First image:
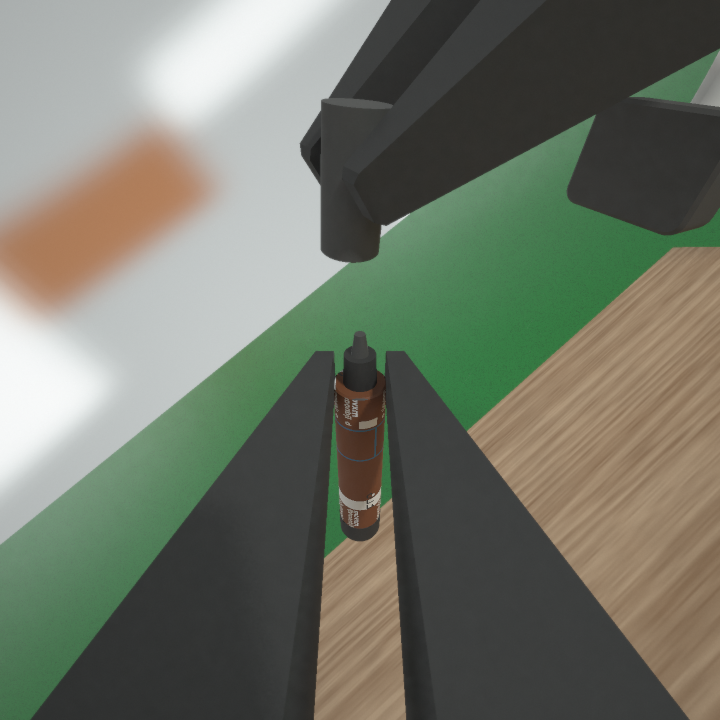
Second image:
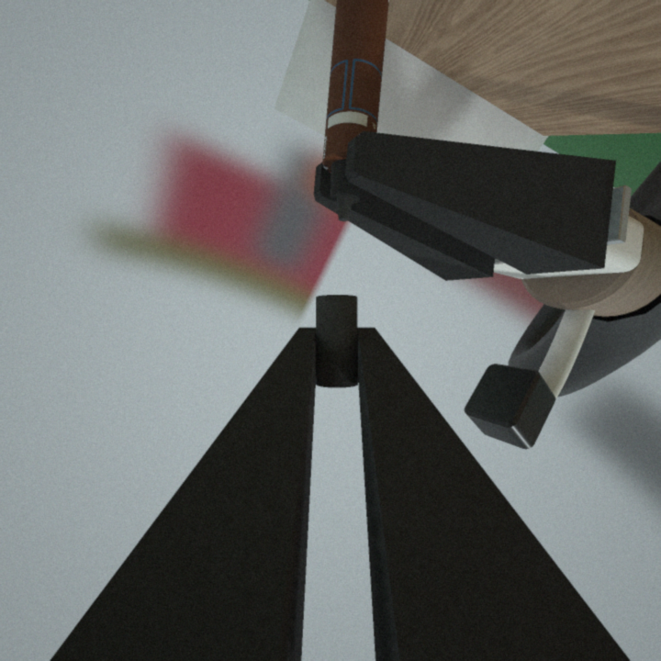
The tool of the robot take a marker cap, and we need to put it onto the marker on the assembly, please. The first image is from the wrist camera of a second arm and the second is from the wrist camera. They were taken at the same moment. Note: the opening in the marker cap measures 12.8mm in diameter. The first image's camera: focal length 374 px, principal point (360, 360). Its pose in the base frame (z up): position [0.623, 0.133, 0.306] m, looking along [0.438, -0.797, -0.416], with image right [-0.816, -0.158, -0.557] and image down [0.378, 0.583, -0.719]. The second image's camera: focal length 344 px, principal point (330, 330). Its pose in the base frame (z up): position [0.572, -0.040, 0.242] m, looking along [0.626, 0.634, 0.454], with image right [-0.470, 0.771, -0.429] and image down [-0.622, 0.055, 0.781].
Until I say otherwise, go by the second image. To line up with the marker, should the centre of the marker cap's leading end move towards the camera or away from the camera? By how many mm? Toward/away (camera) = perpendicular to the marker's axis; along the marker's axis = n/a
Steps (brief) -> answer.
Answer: The second image: leading end at (336, 296), marker at (343, 220)
The first image: leading end at (349, 250), marker at (360, 333)
Let g be the gap along the axis, d the offset away from the second image's camera, and s the offset to the right in the second image
s ≈ 0.1 mm
In the second image it looks 26.5 mm out along the axis: 0.96 g + 0.29 d = 26.5
In the first image it looks -2.7 mm across the axis (right is positive): -0.86 d + 0.51 s = -2.7
Solving: g = 26.6 mm, d = 3.2 mm
Final answer: towards, 3.2 mm

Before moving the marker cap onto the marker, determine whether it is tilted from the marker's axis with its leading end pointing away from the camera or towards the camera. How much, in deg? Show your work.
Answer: If it were straight, the marker cap would be seen about 86° from end-on
It's seen about 84° from end-on
Its back end leans 86 - 84 = 2° towards the camera, so its leading end points away from the camera
Final answer: away, 2°

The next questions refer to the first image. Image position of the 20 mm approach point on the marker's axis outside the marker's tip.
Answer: (360, 271)

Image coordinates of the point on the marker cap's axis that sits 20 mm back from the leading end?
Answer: (354, 165)

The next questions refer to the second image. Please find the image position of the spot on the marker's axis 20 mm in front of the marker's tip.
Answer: (338, 277)

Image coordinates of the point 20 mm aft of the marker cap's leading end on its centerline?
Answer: (336, 352)

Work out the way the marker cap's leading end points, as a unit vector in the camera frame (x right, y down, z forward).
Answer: [0.00, -1.00, 0.01]

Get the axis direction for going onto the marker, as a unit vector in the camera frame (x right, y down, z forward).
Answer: [0.09, -1.00, -0.02]

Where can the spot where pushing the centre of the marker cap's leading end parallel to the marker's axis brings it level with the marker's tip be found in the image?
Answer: (343, 222)

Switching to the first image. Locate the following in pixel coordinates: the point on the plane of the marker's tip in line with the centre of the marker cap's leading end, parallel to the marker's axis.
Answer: (351, 336)

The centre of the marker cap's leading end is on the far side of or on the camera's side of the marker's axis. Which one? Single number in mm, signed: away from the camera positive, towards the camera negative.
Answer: -1.7

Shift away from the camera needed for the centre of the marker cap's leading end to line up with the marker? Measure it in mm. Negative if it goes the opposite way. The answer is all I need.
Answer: 1.7
